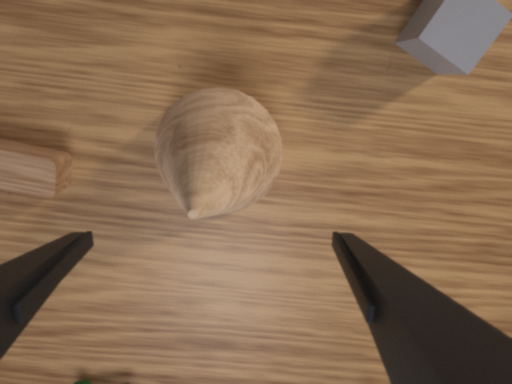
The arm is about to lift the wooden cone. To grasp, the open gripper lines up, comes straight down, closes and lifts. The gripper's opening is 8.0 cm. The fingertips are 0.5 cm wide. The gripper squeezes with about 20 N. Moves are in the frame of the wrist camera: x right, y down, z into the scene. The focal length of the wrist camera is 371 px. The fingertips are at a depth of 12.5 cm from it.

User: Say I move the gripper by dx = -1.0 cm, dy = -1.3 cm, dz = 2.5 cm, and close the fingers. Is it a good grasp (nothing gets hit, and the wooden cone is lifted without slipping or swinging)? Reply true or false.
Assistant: true

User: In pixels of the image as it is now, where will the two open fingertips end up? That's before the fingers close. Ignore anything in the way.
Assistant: (95, 198) and (294, 199)

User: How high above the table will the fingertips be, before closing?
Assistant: 8.6 cm

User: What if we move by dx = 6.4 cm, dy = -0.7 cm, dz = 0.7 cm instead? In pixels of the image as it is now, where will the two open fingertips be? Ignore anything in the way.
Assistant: (283, 216) and (507, 216)

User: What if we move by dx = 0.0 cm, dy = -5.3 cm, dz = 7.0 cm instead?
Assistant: (151, 120) and (304, 121)

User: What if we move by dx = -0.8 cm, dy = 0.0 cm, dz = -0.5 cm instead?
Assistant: (60, 239) and (308, 240)

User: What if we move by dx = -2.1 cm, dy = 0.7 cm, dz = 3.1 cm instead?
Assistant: (76, 245) and (266, 246)

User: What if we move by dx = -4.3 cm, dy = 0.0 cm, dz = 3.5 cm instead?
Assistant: (27, 227) and (214, 228)

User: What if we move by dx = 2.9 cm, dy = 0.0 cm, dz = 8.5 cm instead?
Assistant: (210, 219) and (351, 219)

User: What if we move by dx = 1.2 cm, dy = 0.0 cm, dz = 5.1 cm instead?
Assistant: (166, 224) and (335, 224)

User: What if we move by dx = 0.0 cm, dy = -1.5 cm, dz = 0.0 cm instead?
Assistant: (92, 192) and (331, 193)
